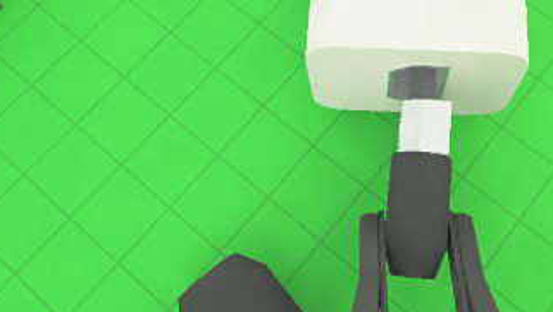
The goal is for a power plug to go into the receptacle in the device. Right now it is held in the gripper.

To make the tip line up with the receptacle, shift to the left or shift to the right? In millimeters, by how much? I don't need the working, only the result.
1.8 mm left
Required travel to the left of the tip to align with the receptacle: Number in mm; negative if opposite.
+1.8
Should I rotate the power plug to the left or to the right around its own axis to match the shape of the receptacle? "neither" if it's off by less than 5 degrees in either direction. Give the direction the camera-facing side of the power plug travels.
neither
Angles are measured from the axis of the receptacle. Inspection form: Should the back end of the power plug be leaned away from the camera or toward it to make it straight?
The back end should be leaned 8° toward the camera.
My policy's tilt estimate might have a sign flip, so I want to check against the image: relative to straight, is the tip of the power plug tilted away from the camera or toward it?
The tip is tilted toward the camera.
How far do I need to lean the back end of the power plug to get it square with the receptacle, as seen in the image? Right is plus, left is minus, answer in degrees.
3°
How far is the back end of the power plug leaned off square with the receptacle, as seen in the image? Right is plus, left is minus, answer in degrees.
-3°
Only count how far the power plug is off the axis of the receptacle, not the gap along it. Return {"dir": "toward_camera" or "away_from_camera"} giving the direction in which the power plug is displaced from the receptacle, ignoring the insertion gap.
{"dir": "away_from_camera"}
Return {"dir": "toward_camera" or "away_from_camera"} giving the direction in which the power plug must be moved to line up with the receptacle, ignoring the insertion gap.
{"dir": "toward_camera"}
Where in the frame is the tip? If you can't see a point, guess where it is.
(424, 108)
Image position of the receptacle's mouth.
(416, 85)
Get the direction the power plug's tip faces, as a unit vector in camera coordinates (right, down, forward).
[0.09, -0.97, 0.21]
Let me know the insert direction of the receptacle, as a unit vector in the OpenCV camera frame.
[0.05, -0.93, 0.36]
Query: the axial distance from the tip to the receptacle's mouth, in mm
3.9
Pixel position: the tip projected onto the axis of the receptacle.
(416, 102)
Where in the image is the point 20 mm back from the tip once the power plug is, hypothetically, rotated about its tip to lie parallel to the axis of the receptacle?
(423, 200)
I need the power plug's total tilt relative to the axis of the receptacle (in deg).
9
